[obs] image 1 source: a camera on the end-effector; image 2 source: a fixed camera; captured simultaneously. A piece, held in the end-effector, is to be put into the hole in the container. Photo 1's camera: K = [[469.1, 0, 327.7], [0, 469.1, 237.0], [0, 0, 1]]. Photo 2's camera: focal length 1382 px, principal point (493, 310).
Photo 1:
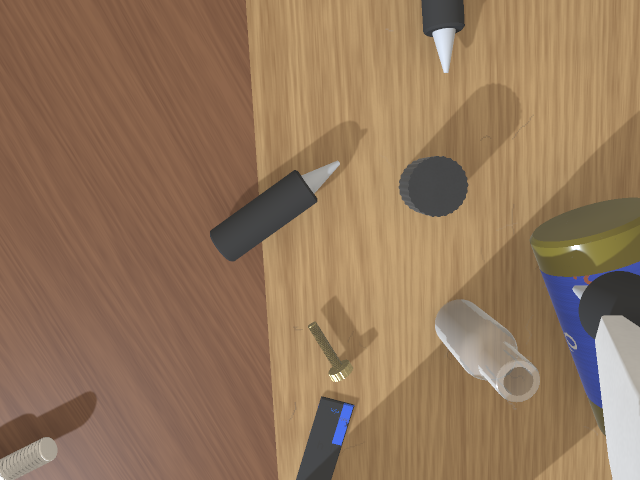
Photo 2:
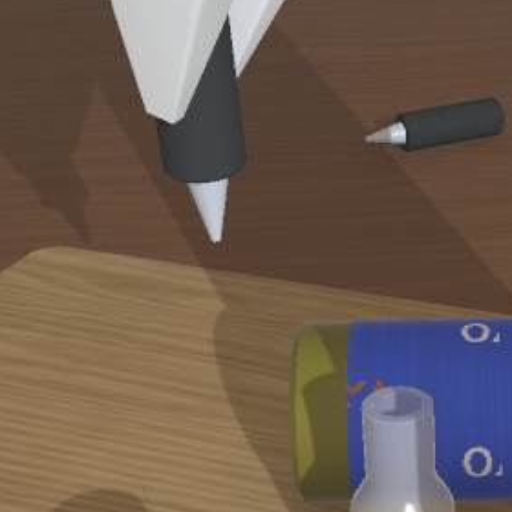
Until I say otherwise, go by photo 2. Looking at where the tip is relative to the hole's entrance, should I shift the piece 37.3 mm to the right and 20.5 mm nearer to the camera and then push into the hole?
No. Swing the piece's rear end 3° further from the camera, pivoting on its tip. Then make that move, and slide it straight in.
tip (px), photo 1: (576, 288)
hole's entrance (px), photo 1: (518, 381)
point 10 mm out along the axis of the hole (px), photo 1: (531, 394)
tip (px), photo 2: (216, 239)
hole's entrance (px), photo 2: (397, 403)
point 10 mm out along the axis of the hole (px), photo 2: (395, 365)
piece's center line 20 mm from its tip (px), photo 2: (204, 157)
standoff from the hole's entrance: 34.4 mm
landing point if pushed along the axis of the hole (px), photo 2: (231, 372)
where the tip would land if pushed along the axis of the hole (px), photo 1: (520, 265)
